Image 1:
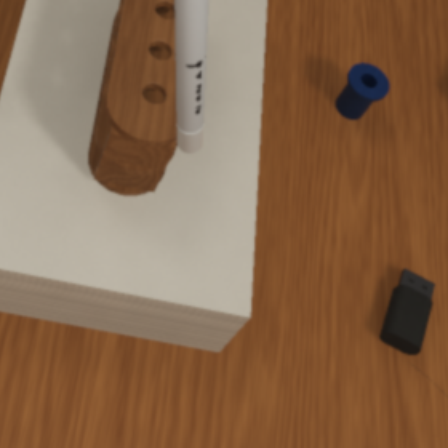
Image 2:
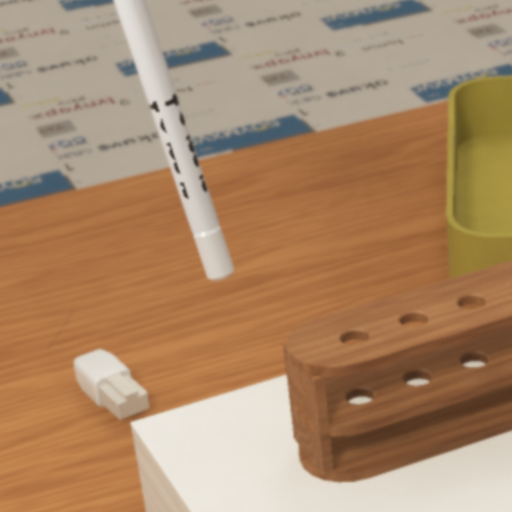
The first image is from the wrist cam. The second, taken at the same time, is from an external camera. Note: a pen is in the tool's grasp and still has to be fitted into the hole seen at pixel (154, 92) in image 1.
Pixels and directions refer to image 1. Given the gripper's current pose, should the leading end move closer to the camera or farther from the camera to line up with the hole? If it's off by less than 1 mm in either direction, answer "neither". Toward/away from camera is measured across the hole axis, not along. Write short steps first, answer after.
Image 1: leading end at (189, 143), hole at (154, 92)
Image 2: leading end at (222, 276), hole at (354, 336)
Let g be the gap along the axis, d the offset away from image 1's camera, and s the offset to the right in image 1
s ≈ 16.1 mm
In image 1 it looks -9.3 mm out along the axis: 0.59 g + 0.81 d - 0.04 s = -9.3
In image 2 it looks 18.5 mm out along the axis: 0.86 g + 0.08 d - 0.5 s = 18.5
Solving: g = 34.2 mm, d = -35.6 mm
So: Farther
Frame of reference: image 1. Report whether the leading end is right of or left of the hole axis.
Right
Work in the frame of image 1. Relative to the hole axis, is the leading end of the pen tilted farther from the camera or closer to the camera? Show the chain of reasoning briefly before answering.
Leading end at (189, 143)
50 mm back along its center line: (191, 47)
If it were straight, that would be at (244, 35)
The difference has a component of 27.7 px closer to the camera
At about 3.26 px/mm, that's 27.7 / 3.26 = 8.5 mm
Its back end leans asin(8.5 / 50) = 10° that way, so its leading end points farther from the camera
So: Farther
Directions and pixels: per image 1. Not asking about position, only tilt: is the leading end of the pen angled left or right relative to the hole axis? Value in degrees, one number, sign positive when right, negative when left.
12
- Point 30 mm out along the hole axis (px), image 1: (176, 39)
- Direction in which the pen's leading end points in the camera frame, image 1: [0.00, 0.50, 0.87]
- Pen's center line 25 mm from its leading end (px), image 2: (192, 186)
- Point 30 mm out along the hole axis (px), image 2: (346, 241)
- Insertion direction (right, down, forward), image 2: [0.07, 0.85, 0.52]
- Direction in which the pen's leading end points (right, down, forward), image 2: [0.27, 0.89, 0.36]
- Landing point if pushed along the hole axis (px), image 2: (236, 386)
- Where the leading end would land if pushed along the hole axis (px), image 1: (161, 198)
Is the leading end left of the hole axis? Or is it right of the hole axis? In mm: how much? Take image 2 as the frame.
33.8 mm left
